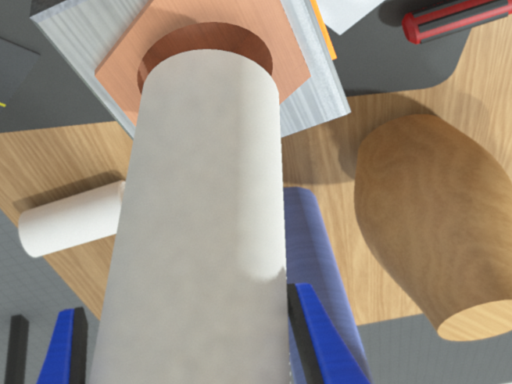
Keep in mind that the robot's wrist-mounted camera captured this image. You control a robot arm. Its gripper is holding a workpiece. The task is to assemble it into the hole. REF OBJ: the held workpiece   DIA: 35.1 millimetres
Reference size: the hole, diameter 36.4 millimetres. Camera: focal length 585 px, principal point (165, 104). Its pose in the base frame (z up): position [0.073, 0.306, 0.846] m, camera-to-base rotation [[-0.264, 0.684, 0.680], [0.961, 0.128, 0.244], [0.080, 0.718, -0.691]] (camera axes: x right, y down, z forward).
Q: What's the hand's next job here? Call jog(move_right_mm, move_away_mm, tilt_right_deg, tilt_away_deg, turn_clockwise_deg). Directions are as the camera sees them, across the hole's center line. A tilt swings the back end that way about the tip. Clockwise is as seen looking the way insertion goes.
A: jog(0.0, -0.9, 10, 1, 0)

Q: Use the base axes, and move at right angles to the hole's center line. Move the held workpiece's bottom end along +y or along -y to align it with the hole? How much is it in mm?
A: 0.4 mm -y

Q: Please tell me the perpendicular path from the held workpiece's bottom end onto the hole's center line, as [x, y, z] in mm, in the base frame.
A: [-0.8, -0.4, 0.0]

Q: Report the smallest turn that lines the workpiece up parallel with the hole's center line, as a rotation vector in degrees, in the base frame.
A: [-10, -3, 0]

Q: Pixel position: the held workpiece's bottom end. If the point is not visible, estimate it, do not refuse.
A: (209, 100)

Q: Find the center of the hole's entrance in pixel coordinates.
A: (205, 76)

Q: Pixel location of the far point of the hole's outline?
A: (213, 120)

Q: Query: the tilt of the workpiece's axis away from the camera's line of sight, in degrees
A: 46

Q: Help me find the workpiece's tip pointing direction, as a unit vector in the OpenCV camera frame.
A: [0.10, -0.72, 0.68]

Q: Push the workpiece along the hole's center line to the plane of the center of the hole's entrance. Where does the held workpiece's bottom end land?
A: (205, 78)

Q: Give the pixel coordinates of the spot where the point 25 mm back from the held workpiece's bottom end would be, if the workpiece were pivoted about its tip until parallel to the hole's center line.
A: (224, 179)
